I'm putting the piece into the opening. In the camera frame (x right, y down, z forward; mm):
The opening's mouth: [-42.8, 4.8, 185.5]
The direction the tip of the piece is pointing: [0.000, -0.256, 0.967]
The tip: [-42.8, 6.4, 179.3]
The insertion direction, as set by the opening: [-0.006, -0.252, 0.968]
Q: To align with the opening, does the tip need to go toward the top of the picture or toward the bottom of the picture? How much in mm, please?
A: 0.0 mm
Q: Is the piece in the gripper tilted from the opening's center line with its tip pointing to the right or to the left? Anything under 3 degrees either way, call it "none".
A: none
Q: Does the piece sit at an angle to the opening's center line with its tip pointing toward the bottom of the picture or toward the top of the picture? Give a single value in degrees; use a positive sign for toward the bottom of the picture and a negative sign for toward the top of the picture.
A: 0
